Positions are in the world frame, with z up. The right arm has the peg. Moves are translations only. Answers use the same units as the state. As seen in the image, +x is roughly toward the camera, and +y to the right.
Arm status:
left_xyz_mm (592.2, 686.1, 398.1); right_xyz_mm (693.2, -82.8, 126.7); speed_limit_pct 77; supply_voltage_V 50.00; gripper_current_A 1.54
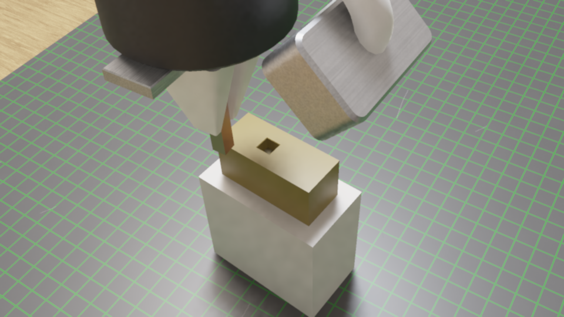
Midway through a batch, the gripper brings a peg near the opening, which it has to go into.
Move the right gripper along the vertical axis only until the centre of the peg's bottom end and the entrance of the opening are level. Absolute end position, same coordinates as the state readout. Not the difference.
(693.2, -82.8, 120.4)
